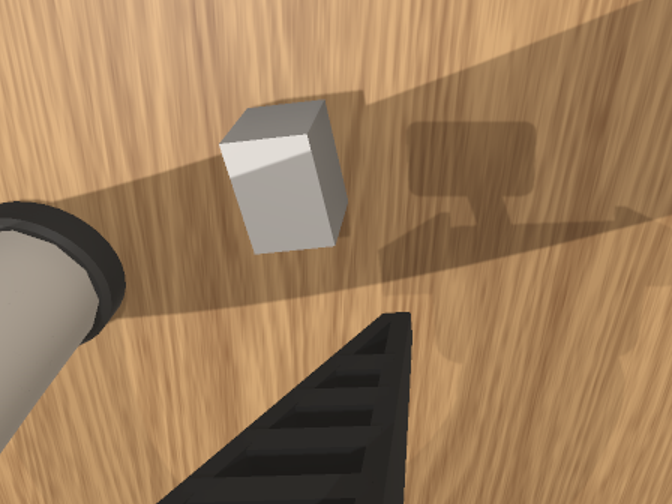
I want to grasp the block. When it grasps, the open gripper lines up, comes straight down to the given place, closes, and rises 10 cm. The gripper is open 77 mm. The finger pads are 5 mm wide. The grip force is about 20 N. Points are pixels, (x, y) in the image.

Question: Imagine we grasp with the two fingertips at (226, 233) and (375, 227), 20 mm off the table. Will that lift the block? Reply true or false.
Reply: true
